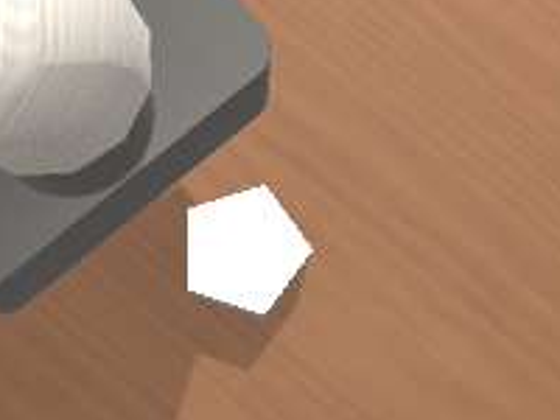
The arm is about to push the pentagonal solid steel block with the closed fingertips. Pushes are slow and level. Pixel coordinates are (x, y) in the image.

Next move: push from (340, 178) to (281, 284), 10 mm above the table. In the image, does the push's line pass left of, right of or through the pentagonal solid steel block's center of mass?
Right of it

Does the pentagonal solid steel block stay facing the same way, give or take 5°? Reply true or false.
false
